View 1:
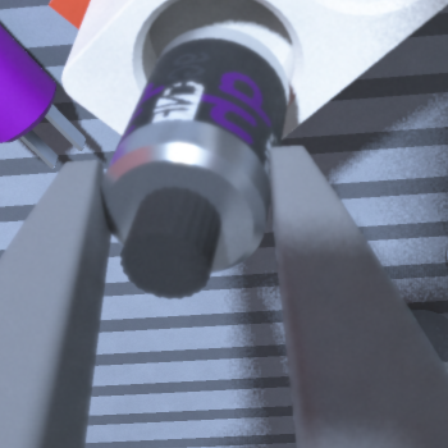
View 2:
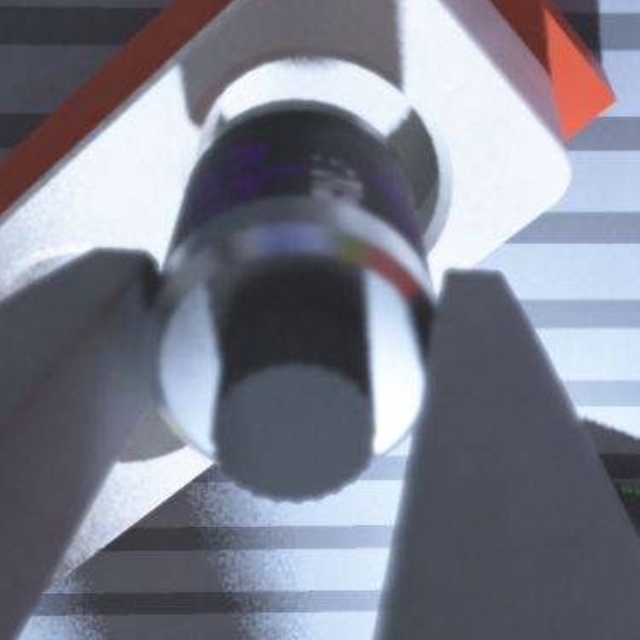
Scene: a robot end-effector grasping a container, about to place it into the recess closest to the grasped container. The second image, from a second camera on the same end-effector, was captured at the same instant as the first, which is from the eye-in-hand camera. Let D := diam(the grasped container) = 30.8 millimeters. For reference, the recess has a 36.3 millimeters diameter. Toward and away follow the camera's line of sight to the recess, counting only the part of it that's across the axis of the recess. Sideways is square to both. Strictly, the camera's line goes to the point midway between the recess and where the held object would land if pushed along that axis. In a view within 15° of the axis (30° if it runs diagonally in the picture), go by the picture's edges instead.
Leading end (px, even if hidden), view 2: [301, 201]
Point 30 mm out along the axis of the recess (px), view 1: [212, 139]
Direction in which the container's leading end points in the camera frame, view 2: [-0.17, -0.46, 0.87]
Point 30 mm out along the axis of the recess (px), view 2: [286, 268]

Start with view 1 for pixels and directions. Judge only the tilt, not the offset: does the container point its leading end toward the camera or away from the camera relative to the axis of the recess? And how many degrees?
Toward, 1 degree
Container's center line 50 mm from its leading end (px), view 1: [176, 230]
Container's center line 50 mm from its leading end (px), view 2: [296, 384]
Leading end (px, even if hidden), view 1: [222, 84]

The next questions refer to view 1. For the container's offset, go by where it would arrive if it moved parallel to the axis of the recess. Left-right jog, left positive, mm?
1.2 mm

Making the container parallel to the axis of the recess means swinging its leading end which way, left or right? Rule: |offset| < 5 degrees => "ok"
Left
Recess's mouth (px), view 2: [317, 182]
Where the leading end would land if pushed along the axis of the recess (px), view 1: [223, 67]
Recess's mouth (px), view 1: [218, 67]
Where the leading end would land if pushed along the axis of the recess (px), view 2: [309, 181]
